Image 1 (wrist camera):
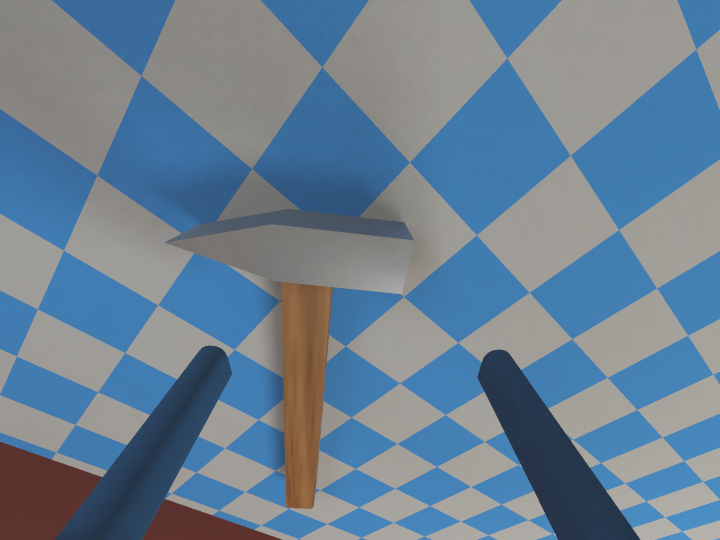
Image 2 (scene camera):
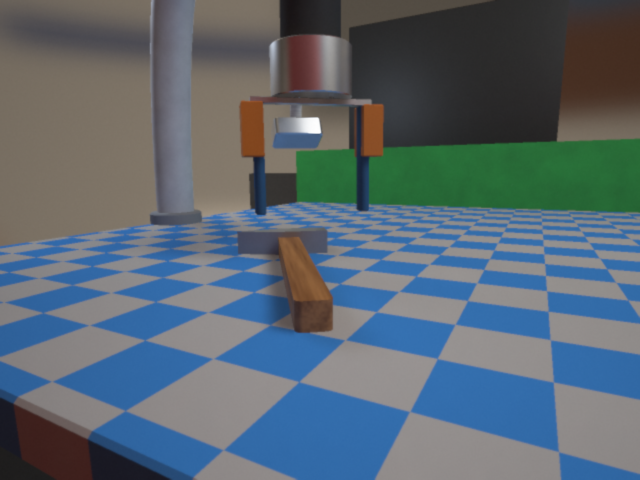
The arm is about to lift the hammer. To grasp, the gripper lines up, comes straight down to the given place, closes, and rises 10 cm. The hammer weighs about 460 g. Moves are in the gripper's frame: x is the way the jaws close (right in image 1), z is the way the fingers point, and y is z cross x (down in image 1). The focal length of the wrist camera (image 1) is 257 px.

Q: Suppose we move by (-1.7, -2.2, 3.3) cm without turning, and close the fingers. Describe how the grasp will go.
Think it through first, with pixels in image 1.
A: Open fingertips: (216, 273) and (425, 277)
Their height above the table: 1.6 cm
Way in: clear.
The fingers overlap it by 1.0 cm from their tips.
Width at the pads: 7.1 cm
Once gripped, the pads press on it about 10° from head-on.
Weight: about 460 g
Center of mass: (315, 277), 0.8 cm horizontally from the middle of where it's gripped
The pads can hold that.
Answer: It's held firmly, and lifts cleanly.
